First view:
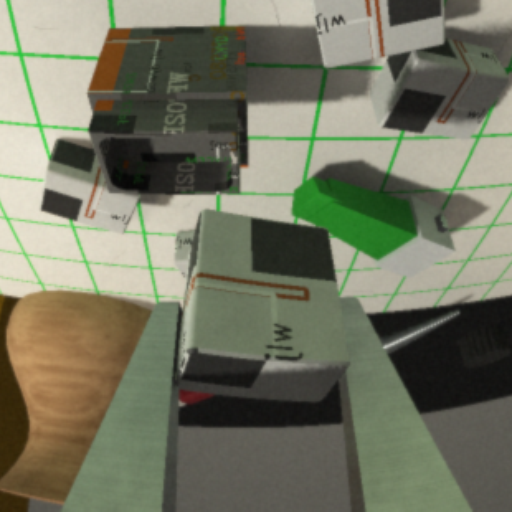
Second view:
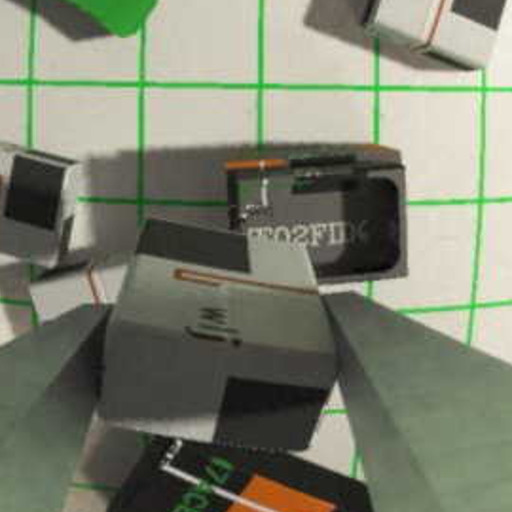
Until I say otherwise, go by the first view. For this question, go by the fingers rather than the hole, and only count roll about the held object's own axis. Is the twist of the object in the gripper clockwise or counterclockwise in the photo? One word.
clockwise
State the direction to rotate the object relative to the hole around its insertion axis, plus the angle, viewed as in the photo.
counterclockwise, 15°
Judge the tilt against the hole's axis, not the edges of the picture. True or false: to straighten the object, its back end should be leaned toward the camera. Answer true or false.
false
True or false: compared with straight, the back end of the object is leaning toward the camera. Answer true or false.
true
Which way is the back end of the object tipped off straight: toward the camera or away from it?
The back end is tipped toward the camera.
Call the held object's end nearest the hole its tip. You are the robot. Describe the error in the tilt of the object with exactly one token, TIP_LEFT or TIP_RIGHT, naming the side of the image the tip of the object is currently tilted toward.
TIP_RIGHT
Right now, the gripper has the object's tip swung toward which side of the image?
Right
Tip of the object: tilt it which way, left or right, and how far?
2° to the left
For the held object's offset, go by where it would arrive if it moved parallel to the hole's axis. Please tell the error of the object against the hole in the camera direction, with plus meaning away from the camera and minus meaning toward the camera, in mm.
-2.9 mm
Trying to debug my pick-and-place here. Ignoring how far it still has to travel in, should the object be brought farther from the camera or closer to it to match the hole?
Farther
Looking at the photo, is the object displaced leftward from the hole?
No
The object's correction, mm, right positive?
-19.3 mm
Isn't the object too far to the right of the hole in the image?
Yes
